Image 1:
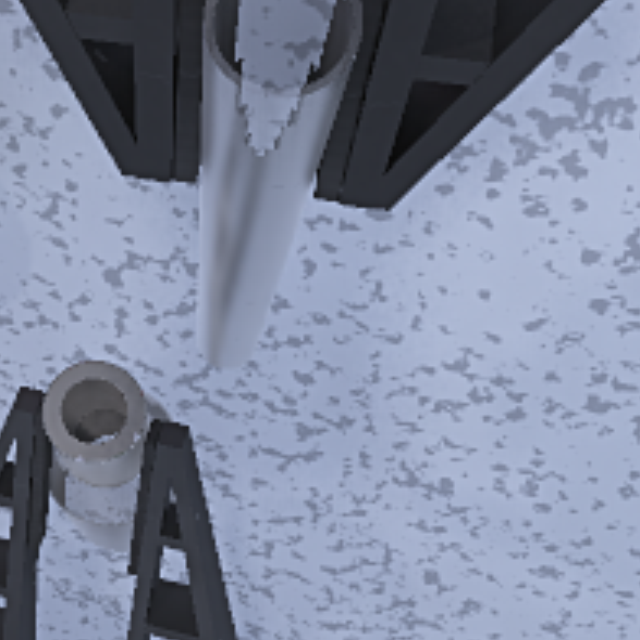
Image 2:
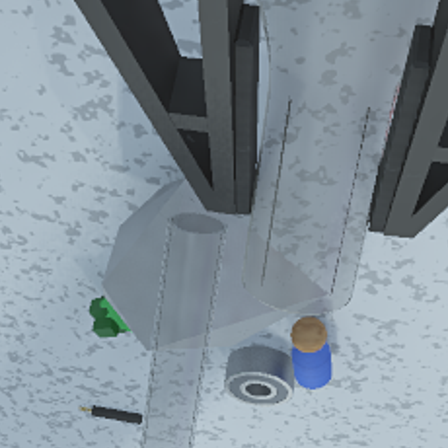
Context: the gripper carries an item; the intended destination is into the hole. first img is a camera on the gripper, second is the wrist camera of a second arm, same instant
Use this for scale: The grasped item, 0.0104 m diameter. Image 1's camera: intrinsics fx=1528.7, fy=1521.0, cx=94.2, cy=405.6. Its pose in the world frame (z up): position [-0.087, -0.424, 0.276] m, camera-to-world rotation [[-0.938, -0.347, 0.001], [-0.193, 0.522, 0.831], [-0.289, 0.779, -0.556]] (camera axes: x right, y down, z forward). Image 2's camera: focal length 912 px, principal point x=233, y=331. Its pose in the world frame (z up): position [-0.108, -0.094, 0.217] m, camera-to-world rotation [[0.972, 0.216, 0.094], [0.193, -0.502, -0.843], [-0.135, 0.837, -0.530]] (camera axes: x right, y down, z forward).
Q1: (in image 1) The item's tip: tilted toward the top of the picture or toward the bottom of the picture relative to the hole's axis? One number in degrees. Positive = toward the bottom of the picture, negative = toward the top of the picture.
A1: -5

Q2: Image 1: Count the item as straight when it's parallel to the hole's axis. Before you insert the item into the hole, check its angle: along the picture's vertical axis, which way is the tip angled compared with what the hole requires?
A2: Up

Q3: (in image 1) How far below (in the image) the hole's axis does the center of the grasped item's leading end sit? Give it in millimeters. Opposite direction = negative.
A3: -12

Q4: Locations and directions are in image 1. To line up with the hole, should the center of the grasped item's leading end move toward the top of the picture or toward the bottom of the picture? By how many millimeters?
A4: down, 12 mm

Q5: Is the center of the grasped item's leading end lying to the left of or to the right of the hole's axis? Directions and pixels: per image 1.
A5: right

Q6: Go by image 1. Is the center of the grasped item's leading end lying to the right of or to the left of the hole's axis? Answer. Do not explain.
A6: right

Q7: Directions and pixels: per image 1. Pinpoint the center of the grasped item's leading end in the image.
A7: x=227, y=338

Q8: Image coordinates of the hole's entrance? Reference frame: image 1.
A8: x=94, y=410

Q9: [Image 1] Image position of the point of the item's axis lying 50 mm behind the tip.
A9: x=236, y=290

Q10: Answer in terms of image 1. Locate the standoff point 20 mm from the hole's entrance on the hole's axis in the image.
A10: x=85, y=389

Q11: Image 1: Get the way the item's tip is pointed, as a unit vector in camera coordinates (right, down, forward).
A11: [0.06, 0.09, 0.99]

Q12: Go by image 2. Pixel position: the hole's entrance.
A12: x=296, y=286

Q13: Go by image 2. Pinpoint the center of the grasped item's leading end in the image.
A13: x=197, y=223

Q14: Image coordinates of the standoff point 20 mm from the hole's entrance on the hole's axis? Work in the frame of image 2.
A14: x=278, y=387

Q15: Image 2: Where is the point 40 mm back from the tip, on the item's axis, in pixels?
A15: x=171, y=413

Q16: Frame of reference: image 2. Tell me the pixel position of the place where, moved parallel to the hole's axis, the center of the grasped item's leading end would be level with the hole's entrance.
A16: x=198, y=220

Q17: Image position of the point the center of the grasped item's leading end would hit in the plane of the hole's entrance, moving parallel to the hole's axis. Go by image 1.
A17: x=227, y=339

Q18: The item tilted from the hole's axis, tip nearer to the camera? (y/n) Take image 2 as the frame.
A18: no

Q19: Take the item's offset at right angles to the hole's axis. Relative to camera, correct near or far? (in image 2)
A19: Near

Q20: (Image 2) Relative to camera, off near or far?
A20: Far
